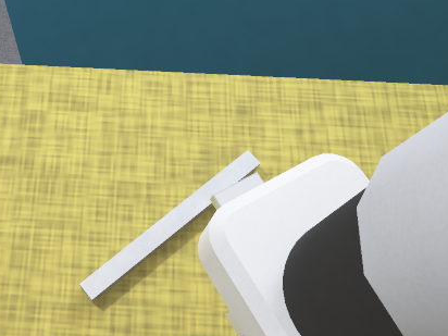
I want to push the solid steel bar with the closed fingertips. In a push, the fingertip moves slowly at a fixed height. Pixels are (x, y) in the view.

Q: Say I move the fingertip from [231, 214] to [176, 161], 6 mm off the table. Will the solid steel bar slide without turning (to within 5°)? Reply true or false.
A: false
